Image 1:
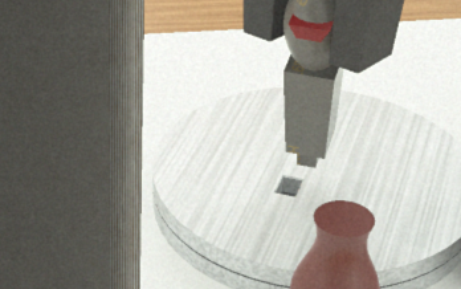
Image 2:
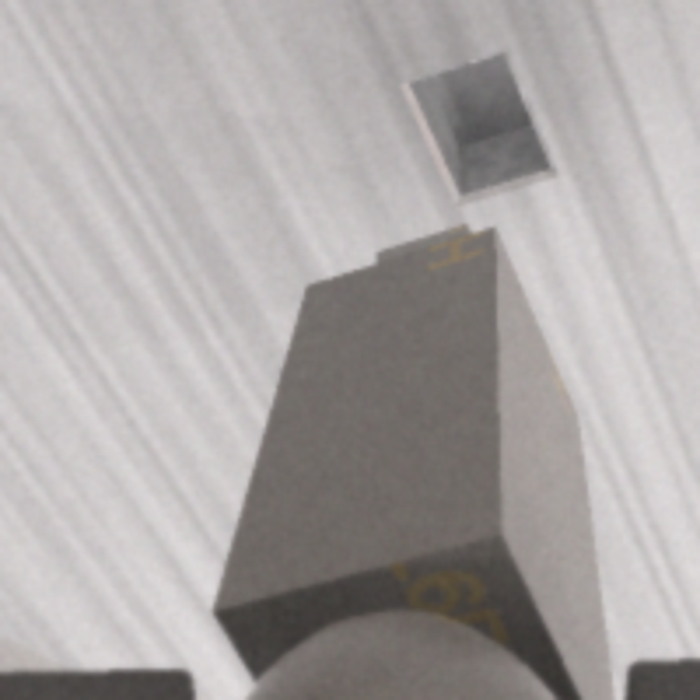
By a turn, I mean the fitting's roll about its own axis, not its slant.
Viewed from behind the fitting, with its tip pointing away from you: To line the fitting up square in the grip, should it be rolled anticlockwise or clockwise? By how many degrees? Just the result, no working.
Clockwise, 21°

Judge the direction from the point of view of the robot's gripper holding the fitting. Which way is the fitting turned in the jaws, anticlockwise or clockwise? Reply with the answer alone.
Anticlockwise

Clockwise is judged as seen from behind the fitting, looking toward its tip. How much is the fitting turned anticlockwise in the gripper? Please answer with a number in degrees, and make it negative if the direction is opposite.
21

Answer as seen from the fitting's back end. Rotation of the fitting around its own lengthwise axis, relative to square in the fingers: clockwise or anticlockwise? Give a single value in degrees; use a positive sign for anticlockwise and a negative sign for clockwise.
21
